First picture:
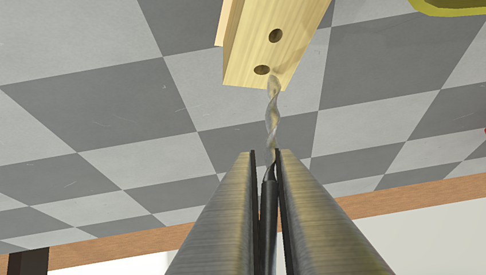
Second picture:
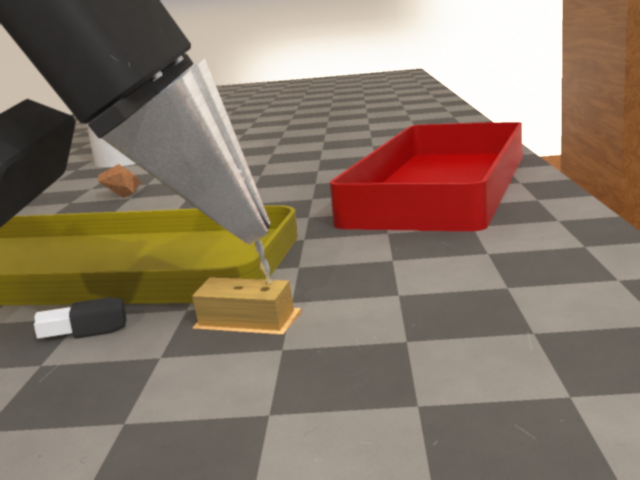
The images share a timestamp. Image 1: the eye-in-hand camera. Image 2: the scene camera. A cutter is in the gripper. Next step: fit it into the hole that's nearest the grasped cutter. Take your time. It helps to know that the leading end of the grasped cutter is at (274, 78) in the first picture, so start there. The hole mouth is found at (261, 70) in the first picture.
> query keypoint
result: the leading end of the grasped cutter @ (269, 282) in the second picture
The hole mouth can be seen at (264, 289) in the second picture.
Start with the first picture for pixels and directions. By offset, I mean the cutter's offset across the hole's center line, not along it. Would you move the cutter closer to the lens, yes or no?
Yes
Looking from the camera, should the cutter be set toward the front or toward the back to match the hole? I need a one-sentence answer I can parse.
It should be set toward the front.
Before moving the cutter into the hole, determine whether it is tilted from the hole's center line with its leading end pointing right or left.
right
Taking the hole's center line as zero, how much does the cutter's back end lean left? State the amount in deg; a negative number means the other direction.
5
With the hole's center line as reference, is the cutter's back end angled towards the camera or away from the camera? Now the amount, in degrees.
towards, 4 degrees
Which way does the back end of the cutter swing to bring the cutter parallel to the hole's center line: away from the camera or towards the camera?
away
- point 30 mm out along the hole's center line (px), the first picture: (267, 182)
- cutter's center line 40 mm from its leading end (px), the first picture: (268, 233)
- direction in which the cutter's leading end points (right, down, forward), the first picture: [0.07, -0.85, 0.53]
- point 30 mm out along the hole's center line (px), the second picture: (253, 224)
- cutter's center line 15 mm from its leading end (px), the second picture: (260, 252)
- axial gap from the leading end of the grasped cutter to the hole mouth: 2 mm
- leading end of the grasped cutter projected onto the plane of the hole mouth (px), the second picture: (269, 285)
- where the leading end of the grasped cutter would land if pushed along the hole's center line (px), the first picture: (274, 73)
